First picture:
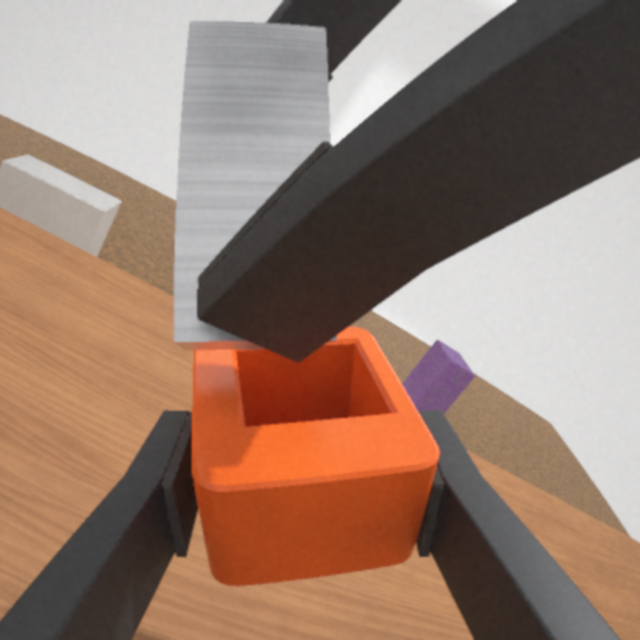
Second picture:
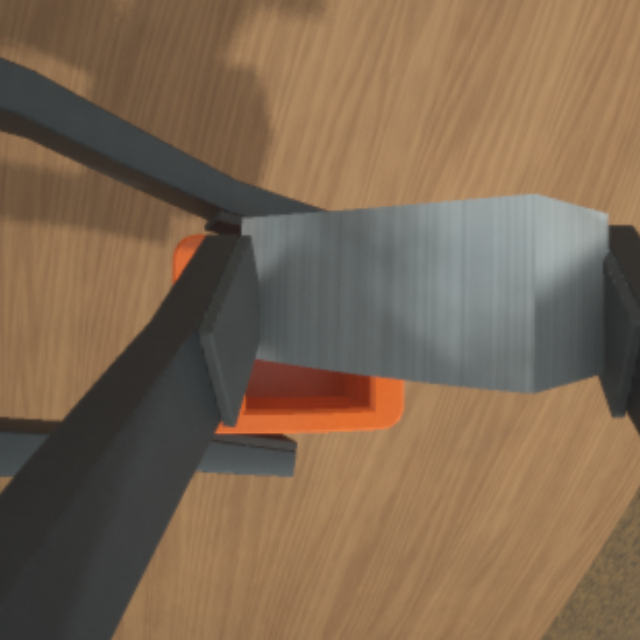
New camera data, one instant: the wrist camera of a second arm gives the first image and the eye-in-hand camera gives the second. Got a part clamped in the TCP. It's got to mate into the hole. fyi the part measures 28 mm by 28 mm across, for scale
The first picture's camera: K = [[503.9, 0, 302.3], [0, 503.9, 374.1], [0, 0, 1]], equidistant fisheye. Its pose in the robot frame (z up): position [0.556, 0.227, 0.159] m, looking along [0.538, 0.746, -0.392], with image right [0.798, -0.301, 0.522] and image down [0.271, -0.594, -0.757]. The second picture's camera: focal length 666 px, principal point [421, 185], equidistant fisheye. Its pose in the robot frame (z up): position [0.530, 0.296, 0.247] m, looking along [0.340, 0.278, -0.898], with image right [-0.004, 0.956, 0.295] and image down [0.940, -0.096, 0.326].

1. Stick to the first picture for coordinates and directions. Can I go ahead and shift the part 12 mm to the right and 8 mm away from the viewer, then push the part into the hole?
No. Swing the part's rear end 33 degrees toward the viewer, pivoting on its tip. Then make that move, and push it straight in.
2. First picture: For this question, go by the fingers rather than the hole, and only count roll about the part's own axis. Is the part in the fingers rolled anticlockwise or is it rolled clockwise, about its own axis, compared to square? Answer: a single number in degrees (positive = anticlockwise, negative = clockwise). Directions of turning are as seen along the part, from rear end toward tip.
-4
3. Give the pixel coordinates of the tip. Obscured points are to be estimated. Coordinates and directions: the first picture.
[250, 345]
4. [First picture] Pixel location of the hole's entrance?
[307, 376]
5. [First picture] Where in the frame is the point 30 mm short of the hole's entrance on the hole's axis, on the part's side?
[311, 247]
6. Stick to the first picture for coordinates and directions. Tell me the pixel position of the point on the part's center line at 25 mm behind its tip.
[250, 223]
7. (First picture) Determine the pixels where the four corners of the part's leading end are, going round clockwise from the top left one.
[173, 342], [337, 340], [307, 348], [184, 350]
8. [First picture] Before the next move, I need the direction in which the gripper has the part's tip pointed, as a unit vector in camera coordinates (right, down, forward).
[0.02, 1.00, 0.00]
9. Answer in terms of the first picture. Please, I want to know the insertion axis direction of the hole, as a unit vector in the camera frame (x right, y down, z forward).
[-0.02, 0.84, 0.54]
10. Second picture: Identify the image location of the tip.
[290, 289]
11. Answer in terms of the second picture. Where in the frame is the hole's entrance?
[309, 346]
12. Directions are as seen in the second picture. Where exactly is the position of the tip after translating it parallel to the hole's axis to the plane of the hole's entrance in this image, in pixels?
[282, 291]
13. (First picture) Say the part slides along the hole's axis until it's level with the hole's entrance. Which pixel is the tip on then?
[252, 397]
